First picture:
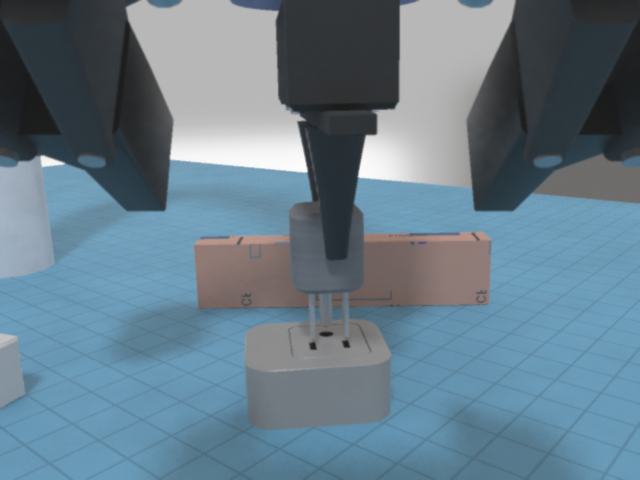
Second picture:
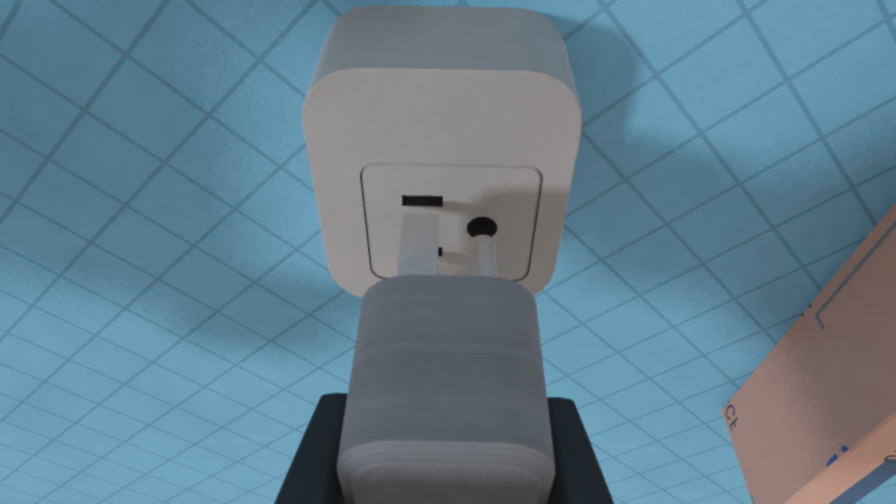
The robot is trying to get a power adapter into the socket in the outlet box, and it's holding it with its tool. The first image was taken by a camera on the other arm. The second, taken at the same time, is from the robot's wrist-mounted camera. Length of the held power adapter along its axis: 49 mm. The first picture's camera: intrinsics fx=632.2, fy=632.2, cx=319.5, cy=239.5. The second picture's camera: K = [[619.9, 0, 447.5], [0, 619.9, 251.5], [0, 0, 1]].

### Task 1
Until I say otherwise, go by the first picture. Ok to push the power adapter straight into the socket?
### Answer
Yes. It's lined up and straight, so slide it straight in.
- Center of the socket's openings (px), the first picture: x=327, y=339
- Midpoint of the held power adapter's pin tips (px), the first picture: x=327, y=330
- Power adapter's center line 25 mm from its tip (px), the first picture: x=326, y=268
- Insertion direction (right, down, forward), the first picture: [0.02, 0.97, 0.24]
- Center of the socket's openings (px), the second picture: x=450, y=227
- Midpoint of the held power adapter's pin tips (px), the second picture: x=450, y=241
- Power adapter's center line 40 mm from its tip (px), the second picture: x=446, y=444
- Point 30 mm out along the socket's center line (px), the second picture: x=448, y=360
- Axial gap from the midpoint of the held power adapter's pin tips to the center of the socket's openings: 4 mm
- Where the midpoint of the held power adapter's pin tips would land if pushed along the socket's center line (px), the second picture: x=450, y=227
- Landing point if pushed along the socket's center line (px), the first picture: x=327, y=339
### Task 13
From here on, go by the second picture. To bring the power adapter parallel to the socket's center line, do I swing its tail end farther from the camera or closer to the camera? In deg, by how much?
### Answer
0°
